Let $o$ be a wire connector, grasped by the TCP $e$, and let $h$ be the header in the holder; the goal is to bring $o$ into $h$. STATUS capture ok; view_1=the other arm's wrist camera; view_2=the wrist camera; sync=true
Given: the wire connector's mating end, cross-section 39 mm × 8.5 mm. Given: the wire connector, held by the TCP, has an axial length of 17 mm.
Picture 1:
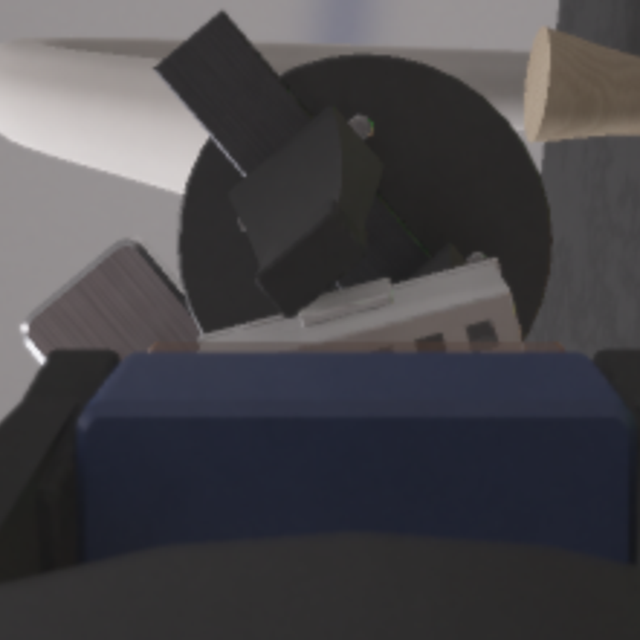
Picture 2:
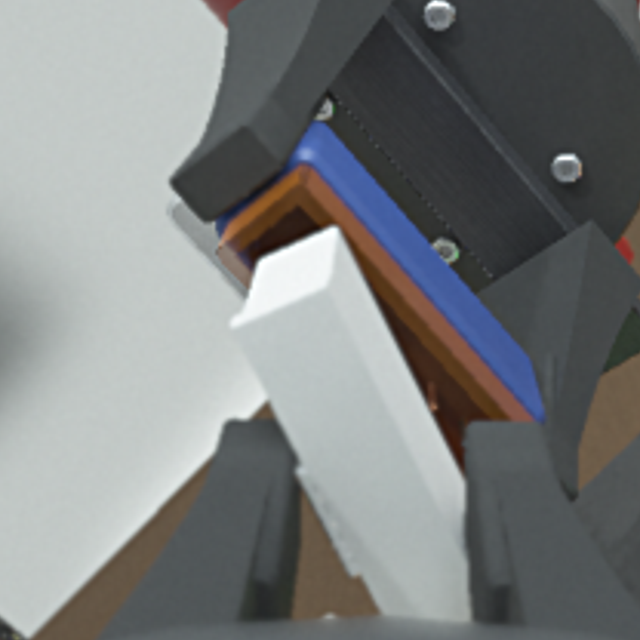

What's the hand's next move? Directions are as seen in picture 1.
Roll the wire connector 14.8 degrees anticlockwise, as seen from its rear end. Then guide it straight in.
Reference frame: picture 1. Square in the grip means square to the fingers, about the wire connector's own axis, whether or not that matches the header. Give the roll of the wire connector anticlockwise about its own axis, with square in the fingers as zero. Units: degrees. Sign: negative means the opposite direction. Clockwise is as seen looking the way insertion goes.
25.7
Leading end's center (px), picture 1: (356, 369)
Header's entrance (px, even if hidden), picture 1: (356, 402)
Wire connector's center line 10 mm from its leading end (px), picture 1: (356, 345)
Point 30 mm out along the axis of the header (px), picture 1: (356, 326)
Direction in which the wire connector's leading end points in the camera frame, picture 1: [0.00, 0.00, -1.00]
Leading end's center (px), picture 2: (381, 405)
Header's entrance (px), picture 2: (382, 357)
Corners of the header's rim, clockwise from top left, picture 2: (236, 254), (298, 203), (524, 457), (462, 503)
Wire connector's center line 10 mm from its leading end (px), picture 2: (380, 458)
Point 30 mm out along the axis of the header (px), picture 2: (380, 514)
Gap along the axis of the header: 11 mm
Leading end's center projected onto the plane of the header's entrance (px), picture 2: (382, 358)
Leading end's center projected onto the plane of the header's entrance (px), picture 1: (356, 401)
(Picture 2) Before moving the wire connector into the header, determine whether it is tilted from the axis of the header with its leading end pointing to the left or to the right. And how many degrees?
0.0 degrees
